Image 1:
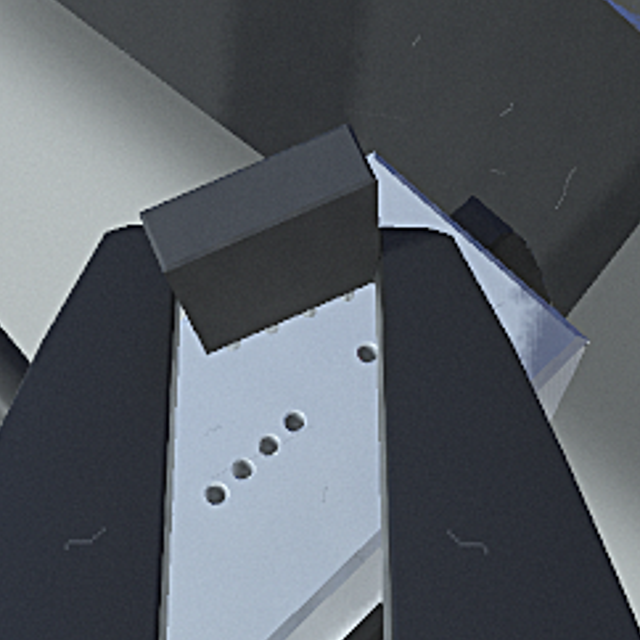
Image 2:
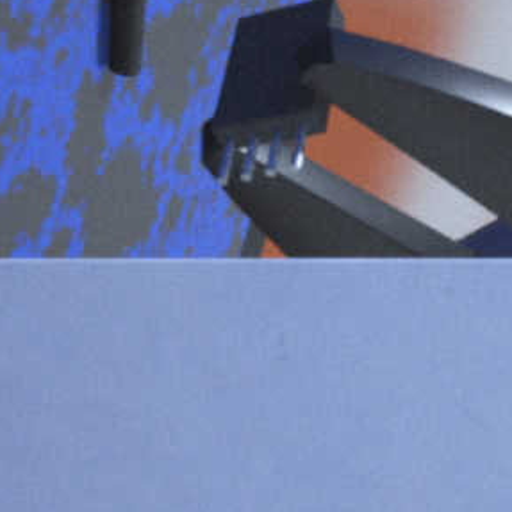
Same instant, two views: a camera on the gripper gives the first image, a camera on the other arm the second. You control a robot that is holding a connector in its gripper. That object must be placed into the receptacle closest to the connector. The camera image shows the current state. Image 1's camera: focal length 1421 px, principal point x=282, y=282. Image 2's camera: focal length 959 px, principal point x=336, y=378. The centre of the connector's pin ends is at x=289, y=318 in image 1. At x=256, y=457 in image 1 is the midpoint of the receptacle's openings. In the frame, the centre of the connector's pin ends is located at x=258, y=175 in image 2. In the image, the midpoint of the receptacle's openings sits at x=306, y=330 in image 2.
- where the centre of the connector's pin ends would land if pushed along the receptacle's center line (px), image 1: x=293, y=403
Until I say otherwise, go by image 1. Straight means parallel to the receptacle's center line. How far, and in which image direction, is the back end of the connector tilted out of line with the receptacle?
3.6° to the left
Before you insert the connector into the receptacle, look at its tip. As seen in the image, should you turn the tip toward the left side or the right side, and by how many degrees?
The left side, 3.6 degrees
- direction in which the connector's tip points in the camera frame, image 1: [0.08, 0.29, 0.95]
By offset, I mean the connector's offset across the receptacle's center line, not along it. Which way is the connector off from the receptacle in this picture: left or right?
right
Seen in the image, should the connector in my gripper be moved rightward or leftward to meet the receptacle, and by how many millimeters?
Leftward, 4 mm
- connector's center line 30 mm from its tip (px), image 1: x=257, y=195
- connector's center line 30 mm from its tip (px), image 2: x=291, y=18
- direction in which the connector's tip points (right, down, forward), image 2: [-0.12, 0.86, -0.50]
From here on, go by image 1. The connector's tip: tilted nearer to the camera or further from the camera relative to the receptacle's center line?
further
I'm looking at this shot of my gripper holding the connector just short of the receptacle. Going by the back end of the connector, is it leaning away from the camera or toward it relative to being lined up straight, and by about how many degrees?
Toward the camera, 6.6°
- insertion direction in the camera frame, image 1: [0.02, 0.40, 0.92]
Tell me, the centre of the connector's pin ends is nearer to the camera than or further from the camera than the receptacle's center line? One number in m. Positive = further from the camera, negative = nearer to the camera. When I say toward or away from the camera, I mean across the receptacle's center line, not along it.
0.005
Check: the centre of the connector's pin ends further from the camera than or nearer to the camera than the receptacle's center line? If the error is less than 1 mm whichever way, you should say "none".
further
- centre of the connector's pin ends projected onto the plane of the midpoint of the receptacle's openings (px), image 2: x=251, y=324
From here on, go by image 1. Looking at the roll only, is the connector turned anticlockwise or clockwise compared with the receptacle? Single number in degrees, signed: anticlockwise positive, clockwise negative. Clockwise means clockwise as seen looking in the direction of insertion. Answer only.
-21.0
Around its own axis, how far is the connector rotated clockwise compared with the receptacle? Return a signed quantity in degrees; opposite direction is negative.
21.0
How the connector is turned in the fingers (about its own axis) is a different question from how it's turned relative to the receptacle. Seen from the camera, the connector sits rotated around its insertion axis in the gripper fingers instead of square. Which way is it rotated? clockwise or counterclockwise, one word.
counterclockwise
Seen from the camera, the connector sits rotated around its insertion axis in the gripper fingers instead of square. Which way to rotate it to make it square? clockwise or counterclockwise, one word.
clockwise
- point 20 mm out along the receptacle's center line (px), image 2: x=308, y=196
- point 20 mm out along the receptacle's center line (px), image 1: x=247, y=388
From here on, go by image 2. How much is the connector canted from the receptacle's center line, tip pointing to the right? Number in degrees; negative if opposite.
-7.1
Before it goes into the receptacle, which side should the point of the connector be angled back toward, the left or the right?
It should be angled back toward the right.
